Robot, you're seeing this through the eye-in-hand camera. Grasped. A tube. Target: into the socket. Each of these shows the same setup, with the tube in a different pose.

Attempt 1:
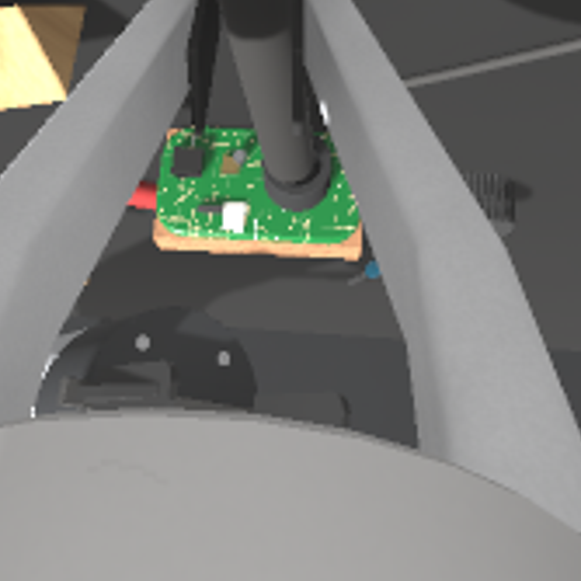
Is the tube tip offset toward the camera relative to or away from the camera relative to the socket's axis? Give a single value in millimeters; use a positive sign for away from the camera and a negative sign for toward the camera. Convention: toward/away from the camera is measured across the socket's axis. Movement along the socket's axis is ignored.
+0.1
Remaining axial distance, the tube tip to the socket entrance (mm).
Unclear from this far: about 0 to 23 mm. A closer look would help.

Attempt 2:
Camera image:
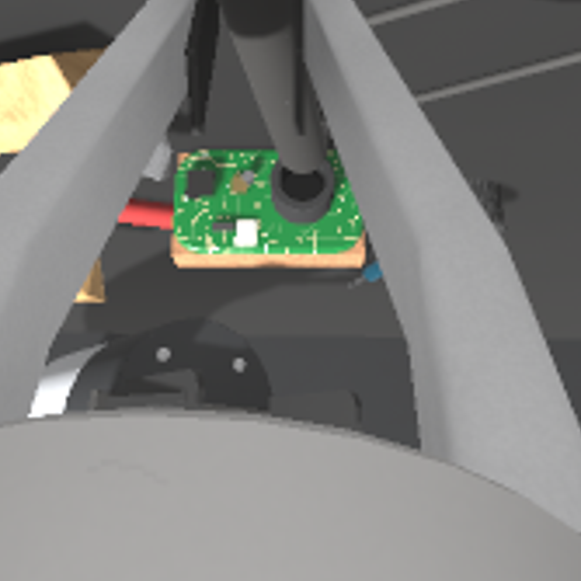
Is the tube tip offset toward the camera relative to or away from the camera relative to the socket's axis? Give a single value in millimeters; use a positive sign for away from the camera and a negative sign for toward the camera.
+0.1
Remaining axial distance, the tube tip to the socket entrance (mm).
Unclear from this far: about 19 to 50 mm. A closer look would help.

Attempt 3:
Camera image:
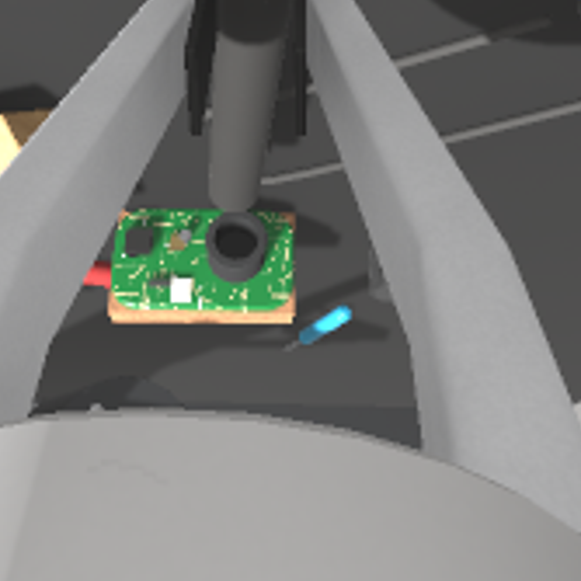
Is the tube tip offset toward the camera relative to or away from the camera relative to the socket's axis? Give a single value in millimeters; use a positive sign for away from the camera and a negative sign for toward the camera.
-4.2
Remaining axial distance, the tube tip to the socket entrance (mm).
Unclear from this far: about 46 to 80 mm. A closer look would help.

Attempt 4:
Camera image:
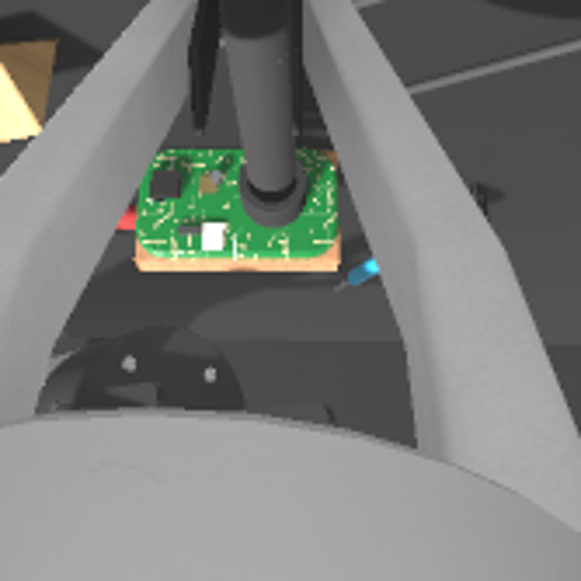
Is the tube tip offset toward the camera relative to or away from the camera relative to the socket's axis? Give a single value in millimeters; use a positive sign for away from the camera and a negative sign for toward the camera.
0.0
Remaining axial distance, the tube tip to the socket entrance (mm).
Unclear from this far: about 3 to 33 mm. A closer look would help.

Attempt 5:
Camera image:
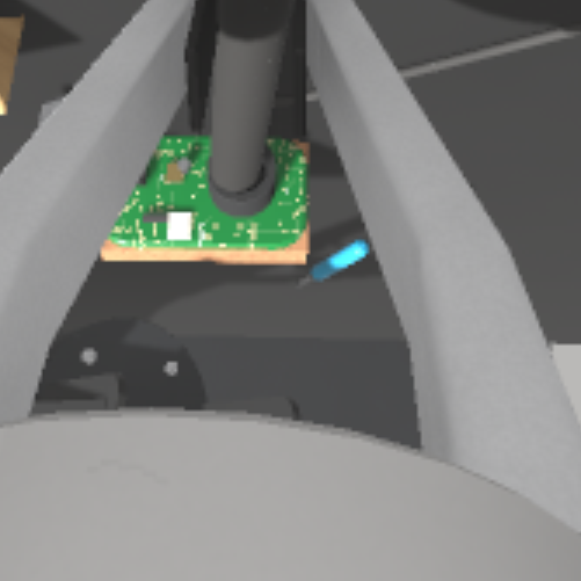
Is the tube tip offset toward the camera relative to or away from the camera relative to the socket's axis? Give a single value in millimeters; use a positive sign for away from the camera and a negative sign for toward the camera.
-1.1
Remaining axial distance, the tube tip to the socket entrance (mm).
Unclear from this far: about 0 to 25 mm. A closer look would help.

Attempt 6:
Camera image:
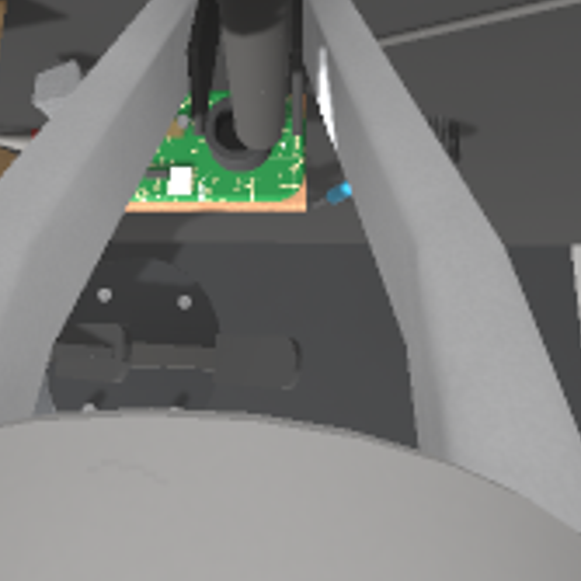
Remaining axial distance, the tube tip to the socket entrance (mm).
Unclear from this far: about 0 to 22 mm. A closer look would help.

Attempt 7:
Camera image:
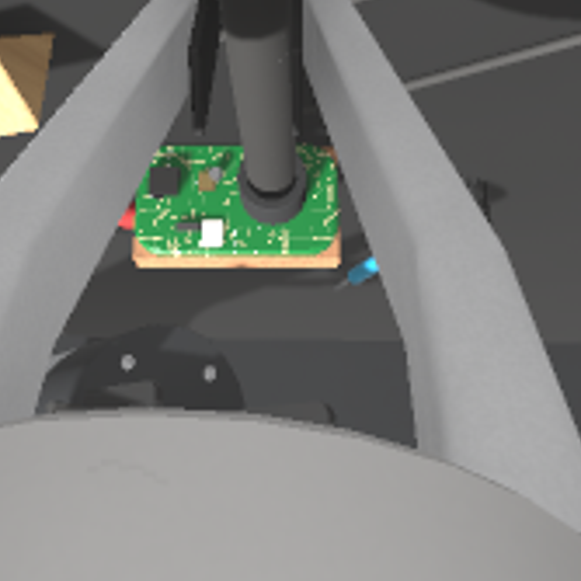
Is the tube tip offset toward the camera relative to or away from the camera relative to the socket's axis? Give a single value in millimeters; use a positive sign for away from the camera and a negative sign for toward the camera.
+0.1
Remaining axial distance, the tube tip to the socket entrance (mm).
Unclear from this far: about 0 to 29 mm. A closer look would help.

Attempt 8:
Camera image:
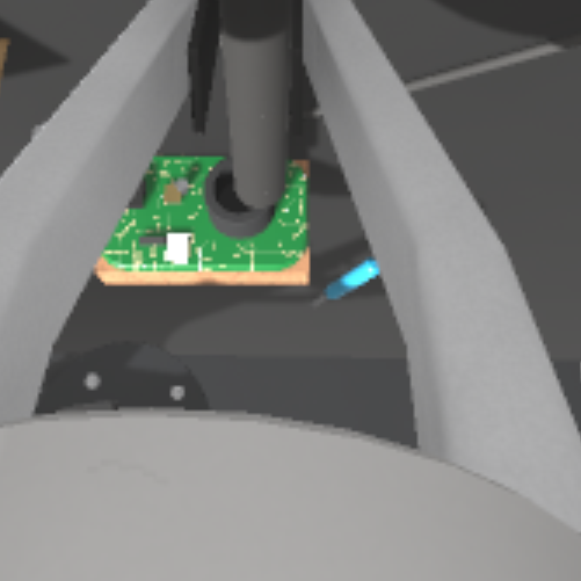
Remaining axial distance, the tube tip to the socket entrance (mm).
Unclear from this far: about 0 to 23 mm. A closer look would help.
